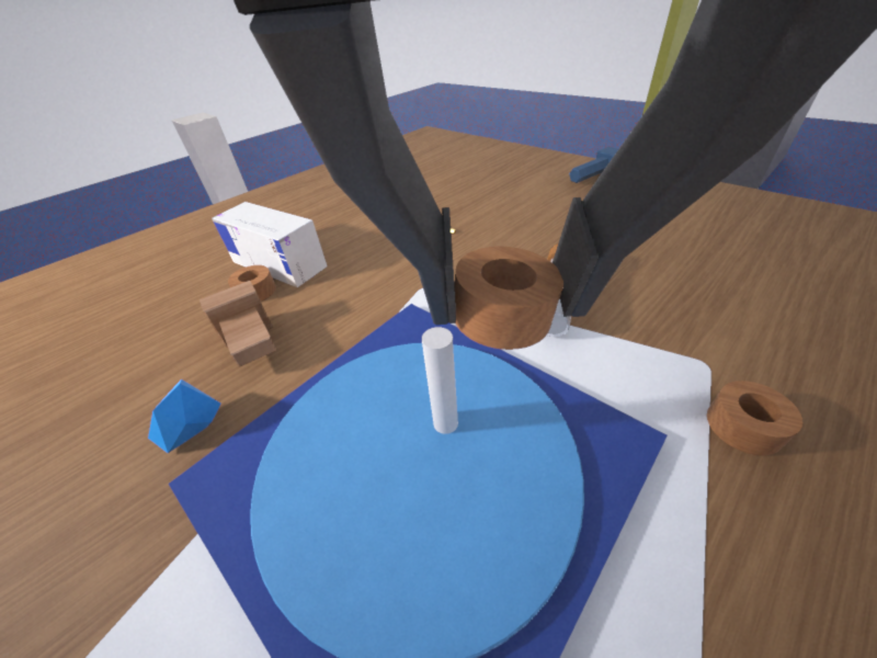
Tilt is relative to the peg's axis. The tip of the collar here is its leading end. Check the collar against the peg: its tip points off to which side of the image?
Left
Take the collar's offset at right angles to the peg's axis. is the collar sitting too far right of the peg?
yes
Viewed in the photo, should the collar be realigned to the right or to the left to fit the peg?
Left
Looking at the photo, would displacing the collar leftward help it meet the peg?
Yes
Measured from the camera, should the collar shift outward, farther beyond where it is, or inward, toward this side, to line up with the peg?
Outward
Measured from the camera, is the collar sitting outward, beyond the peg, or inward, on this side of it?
Inward
